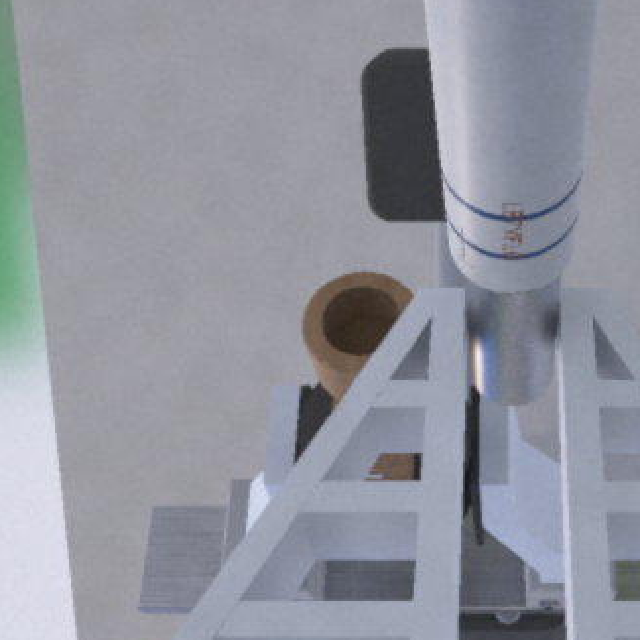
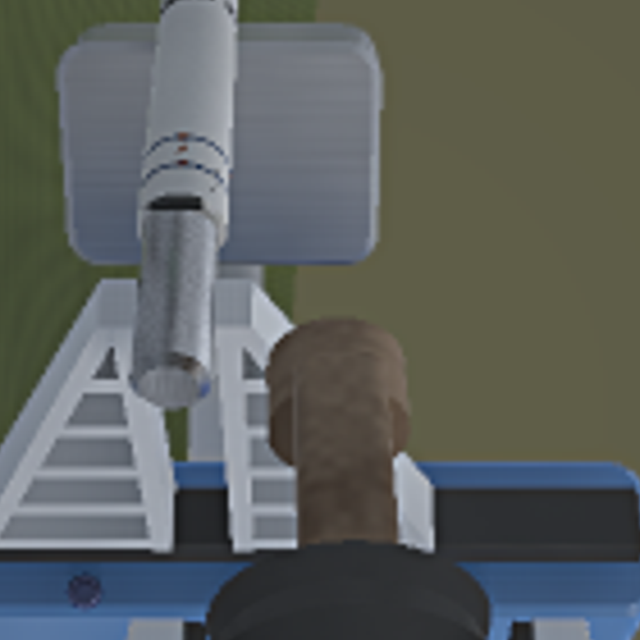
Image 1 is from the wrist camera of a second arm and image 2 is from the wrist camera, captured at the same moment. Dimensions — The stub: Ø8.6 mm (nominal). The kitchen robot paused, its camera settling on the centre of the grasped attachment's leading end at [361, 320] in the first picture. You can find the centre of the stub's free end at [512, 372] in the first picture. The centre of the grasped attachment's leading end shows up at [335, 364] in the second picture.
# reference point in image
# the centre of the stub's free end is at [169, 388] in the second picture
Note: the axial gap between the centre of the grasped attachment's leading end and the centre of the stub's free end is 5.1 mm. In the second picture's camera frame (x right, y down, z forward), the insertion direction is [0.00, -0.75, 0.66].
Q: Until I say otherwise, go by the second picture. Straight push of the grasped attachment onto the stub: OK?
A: Not yet. Move the grasped attachment 16.5 mm left and 9.7 mm away from the camera. Then push it straight on.
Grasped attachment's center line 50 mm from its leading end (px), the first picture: [397, 476]
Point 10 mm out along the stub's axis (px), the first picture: [512, 411]
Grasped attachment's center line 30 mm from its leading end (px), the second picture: [348, 626]
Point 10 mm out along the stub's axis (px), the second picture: [163, 462]
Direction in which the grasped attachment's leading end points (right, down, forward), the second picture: [-0.02, -0.75, 0.66]
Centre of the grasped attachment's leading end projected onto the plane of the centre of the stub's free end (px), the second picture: [334, 326]
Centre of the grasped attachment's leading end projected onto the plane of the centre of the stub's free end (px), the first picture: [355, 297]
